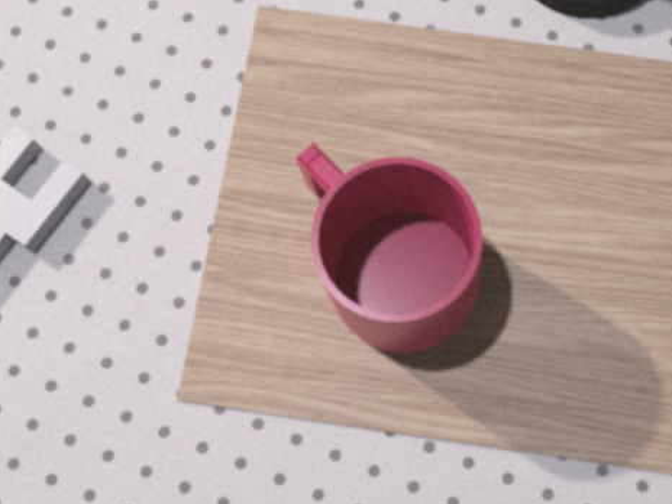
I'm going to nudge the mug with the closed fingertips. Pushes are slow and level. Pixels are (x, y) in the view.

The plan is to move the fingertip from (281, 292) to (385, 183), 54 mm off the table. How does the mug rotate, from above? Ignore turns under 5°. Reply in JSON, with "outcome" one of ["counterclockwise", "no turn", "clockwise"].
{"outcome": "clockwise"}
